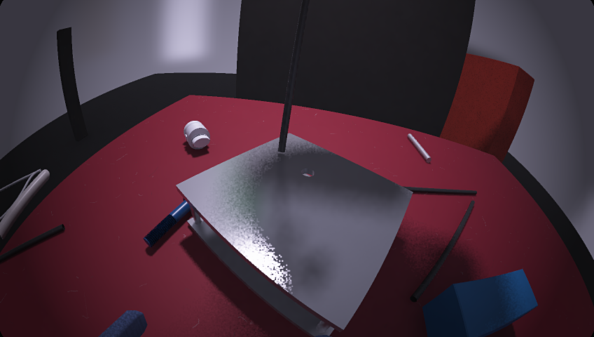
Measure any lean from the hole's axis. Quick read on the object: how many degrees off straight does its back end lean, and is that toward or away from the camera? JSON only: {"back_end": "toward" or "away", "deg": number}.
{"back_end": "away", "deg": 17}
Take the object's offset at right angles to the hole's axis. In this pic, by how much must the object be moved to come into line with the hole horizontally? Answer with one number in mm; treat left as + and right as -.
-18.9 mm
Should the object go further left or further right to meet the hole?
right
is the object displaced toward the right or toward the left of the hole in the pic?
toward the left
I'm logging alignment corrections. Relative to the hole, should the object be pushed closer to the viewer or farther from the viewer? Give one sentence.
It should be pushed closer to the viewer.
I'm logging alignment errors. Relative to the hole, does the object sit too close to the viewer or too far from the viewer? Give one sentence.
It sits too far from the viewer.
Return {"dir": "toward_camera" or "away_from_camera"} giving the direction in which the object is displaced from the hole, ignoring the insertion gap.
{"dir": "away_from_camera"}
